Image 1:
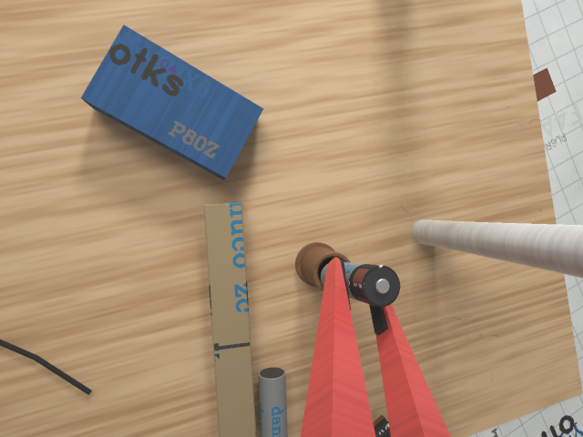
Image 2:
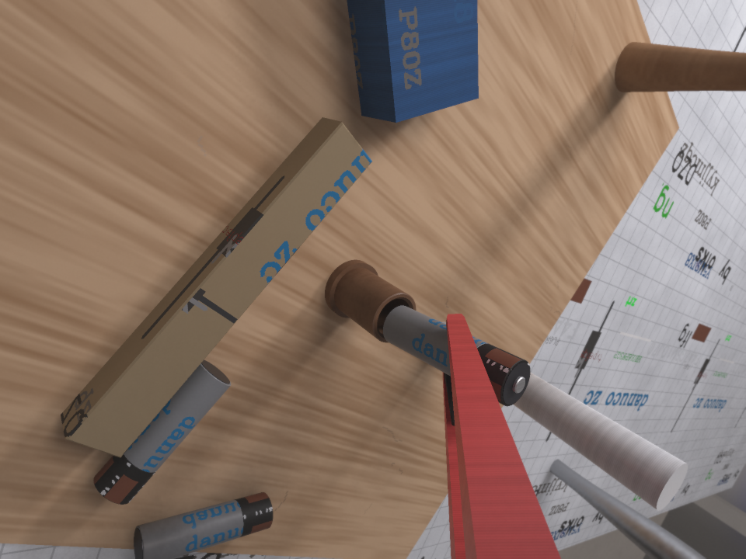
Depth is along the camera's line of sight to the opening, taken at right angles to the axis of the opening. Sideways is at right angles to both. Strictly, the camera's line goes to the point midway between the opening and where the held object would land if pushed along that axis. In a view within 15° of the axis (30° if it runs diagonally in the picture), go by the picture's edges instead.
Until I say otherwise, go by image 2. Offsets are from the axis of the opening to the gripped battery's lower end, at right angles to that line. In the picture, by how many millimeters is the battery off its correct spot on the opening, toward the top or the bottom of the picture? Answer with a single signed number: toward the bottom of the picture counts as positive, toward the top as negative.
+1.3 mm
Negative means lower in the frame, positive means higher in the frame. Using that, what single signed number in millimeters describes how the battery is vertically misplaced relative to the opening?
-1.3 mm
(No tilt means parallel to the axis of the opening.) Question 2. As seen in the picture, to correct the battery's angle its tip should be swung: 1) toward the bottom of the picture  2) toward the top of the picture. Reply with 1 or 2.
2
